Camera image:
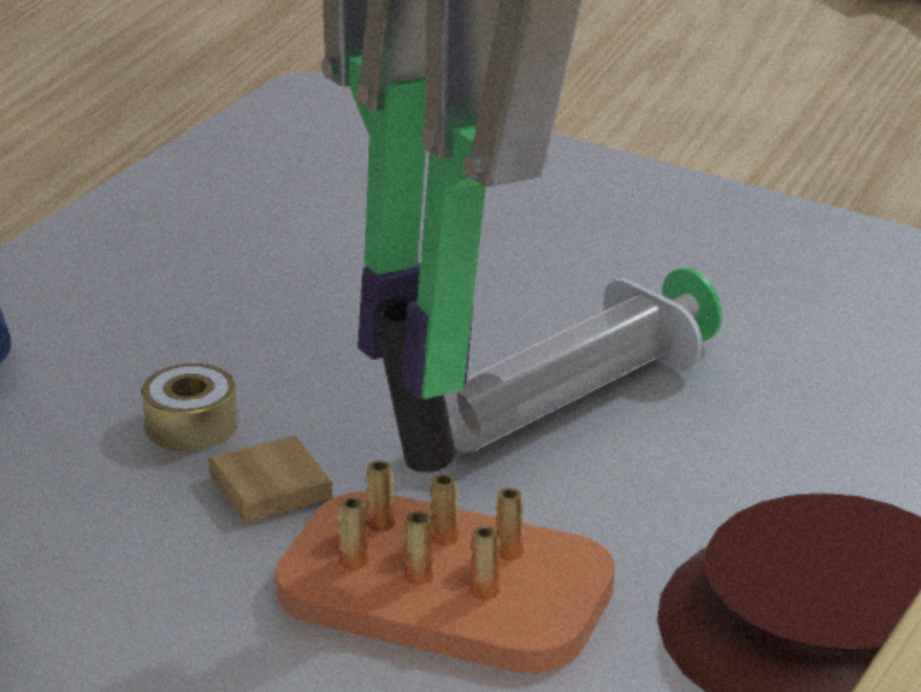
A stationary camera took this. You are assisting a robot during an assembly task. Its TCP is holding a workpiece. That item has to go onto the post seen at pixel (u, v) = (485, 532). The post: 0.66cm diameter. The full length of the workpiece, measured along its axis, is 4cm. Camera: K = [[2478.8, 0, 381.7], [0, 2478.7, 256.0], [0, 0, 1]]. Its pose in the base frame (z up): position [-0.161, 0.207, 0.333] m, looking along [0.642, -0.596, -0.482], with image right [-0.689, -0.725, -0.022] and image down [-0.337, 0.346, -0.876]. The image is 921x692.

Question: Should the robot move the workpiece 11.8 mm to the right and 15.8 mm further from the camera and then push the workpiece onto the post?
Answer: Not yet. That move goes the wrong way. Swing the workpiece's back end 9° to the right and 5° further from the camera, pivoting on its leading end. Move the workpiece 11.8 mm to the right and 15.8 mm nearer to the camera. Then slide it straight on.
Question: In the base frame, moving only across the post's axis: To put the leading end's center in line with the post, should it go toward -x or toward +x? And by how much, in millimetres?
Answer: -x, 19.5 mm
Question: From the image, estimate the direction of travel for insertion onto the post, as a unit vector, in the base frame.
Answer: [0.00, 0.00, -1.00]
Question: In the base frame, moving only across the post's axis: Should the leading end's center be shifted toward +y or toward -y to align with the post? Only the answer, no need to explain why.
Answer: +y
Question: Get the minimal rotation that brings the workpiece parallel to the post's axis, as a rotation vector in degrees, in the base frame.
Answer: [10, -2, 0]
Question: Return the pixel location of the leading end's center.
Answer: (430, 457)
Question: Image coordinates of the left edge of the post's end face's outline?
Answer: (473, 532)
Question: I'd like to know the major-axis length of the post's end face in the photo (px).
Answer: 24 px
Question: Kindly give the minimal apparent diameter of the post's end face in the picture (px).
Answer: 14 px
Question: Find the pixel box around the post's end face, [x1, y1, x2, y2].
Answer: [473, 525, 497, 539]
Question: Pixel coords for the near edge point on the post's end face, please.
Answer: (485, 539)
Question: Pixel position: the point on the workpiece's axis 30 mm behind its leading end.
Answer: (407, 348)
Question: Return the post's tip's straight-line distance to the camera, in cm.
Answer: 53.9 cm
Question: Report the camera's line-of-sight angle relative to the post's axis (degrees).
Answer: 55°
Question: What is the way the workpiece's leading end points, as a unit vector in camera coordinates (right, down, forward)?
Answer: [0.17, 0.82, 0.55]
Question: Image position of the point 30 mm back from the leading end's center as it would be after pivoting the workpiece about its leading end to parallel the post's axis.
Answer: (428, 339)
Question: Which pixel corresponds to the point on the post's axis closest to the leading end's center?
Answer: (485, 497)
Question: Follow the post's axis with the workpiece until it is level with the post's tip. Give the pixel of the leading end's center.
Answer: (431, 491)
